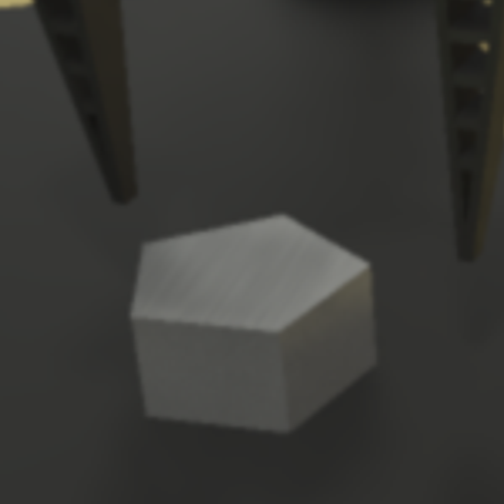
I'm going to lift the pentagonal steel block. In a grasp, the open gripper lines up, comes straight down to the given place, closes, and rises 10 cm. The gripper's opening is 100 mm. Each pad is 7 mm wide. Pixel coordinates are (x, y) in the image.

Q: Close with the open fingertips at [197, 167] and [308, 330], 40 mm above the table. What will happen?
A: The fingers miss it, and close on air.
